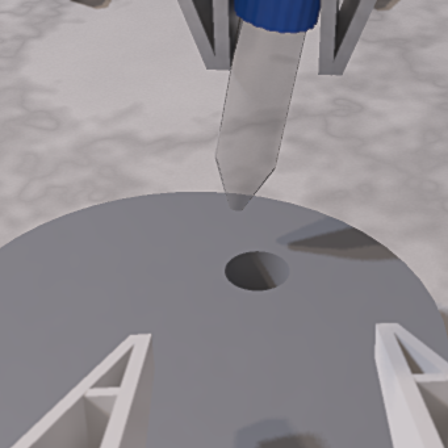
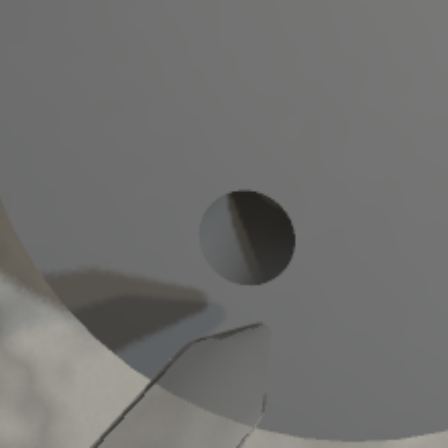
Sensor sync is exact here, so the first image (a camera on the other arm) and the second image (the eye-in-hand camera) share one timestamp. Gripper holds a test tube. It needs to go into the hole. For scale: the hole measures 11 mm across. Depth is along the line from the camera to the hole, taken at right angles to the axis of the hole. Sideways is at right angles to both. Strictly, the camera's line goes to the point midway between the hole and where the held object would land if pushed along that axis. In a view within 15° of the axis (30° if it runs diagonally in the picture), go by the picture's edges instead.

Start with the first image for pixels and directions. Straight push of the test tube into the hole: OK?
No. Tilt the test tube's tail end 10° left, pivoting on its tip. Move the test tube 4 mm right and 6 mm toward the camera. Then slide it straight in.
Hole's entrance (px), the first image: [257, 270]
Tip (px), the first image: [236, 206]
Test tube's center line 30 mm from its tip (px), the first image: [270, 38]
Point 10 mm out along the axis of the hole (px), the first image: [257, 221]
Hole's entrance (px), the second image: [246, 238]
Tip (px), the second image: [260, 334]
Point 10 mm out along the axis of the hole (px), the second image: [216, 284]
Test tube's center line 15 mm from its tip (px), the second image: [183, 430]
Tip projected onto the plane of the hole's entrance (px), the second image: [283, 289]
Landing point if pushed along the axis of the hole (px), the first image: [236, 249]
